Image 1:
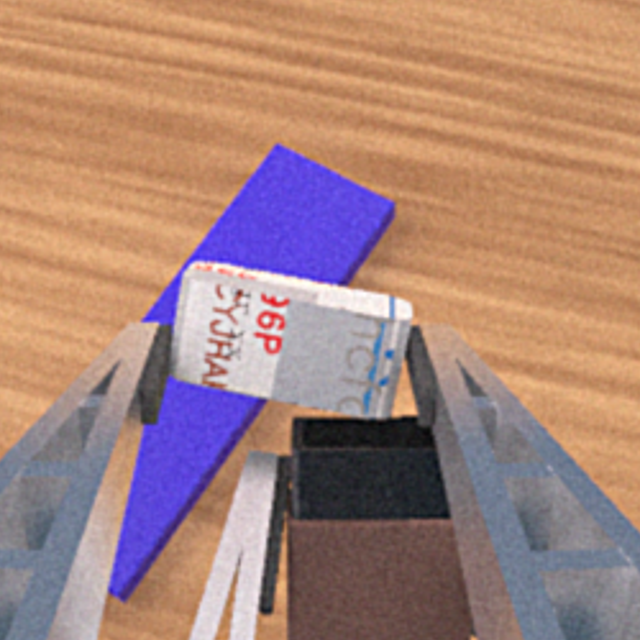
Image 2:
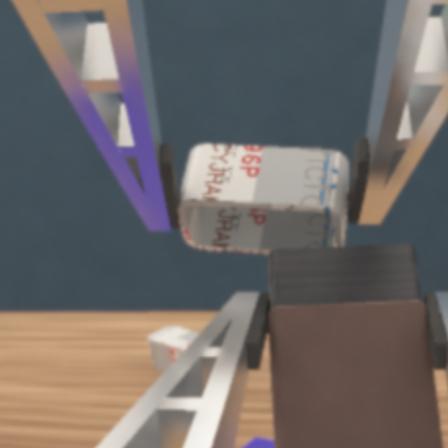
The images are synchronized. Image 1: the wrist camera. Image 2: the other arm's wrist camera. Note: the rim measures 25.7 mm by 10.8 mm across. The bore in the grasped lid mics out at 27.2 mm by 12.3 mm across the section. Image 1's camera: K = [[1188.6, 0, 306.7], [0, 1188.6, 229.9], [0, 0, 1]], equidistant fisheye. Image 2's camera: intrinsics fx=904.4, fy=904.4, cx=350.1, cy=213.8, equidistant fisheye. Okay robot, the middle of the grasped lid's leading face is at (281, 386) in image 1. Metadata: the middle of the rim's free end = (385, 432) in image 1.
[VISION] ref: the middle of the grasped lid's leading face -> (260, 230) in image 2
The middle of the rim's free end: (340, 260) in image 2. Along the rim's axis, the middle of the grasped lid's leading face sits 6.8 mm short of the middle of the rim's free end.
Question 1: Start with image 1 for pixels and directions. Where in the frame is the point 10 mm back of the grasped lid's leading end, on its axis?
(294, 314)
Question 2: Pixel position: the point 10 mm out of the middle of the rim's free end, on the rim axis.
(387, 365)
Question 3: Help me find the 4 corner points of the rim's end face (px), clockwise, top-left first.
(291, 415), (473, 414), (484, 449), (290, 450)
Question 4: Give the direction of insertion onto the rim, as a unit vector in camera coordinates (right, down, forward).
[-0.01, 0.96, 0.28]
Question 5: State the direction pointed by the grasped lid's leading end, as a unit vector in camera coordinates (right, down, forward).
[-0.18, 0.97, 0.14]
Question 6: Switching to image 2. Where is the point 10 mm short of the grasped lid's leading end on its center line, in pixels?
(267, 187)
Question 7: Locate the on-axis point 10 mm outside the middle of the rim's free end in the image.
(336, 211)
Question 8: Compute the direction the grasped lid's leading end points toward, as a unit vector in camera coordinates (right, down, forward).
[-0.08, 0.78, -0.62]
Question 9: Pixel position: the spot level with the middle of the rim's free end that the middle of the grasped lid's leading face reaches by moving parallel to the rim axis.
(261, 263)
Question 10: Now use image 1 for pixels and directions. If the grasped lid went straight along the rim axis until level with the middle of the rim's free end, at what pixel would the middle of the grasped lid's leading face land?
(281, 432)
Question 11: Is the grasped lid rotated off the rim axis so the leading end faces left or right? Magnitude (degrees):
left, 10°
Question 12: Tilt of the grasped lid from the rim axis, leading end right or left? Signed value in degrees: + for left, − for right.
10
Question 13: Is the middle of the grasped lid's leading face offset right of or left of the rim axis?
left
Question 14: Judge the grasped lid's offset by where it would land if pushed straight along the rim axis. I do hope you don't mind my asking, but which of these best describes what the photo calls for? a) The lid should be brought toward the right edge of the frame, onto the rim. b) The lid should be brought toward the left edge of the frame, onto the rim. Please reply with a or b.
a
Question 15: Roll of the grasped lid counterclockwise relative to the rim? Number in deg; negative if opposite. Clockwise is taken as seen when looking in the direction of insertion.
-6
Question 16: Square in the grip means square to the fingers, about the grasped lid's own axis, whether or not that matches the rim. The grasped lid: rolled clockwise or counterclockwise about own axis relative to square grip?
clockwise
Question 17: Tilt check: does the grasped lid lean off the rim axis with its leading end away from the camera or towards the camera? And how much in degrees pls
towards, 9°
